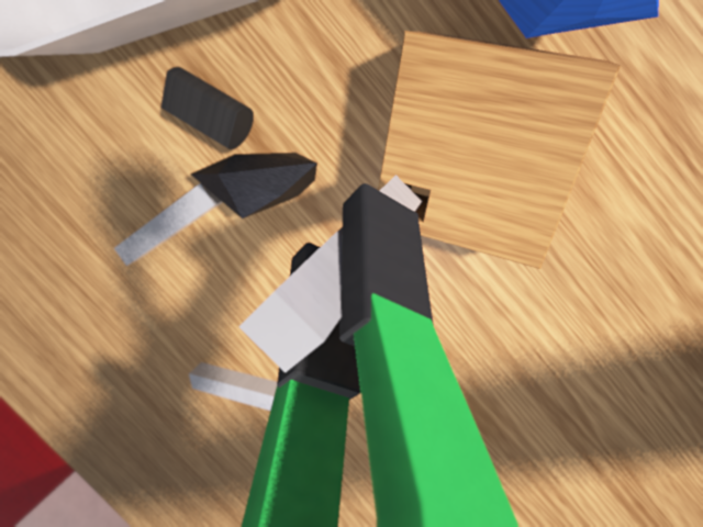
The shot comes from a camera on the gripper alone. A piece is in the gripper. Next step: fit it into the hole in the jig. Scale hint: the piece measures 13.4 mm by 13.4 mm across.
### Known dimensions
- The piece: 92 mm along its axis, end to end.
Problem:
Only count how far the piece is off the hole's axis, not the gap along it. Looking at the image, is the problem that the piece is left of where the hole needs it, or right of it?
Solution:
It's left of it.
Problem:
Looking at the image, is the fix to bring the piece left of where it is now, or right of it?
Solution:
The fix is to bring it right.
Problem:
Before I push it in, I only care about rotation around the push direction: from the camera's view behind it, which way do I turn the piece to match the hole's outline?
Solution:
Counterclockwise
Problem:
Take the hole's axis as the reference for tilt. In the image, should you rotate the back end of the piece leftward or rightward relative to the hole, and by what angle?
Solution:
Leftward, 2°
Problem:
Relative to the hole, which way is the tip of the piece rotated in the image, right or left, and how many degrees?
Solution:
Left, 2 degrees
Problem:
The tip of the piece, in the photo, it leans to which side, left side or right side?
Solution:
left
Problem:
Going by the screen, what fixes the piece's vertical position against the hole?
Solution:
Bring it lower
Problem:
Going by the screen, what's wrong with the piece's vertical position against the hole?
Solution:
It's high
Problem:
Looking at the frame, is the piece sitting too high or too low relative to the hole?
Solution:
Too high
